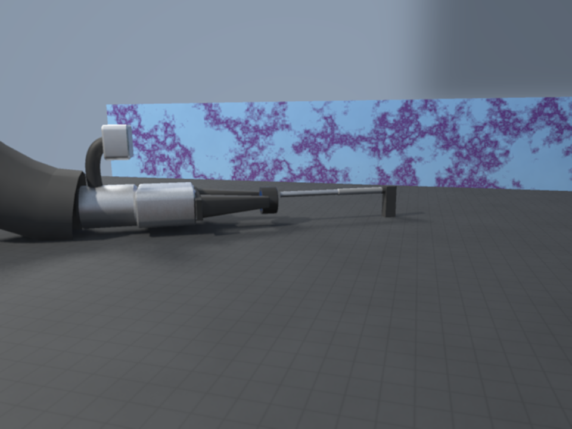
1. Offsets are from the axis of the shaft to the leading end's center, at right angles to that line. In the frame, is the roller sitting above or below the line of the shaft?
Below
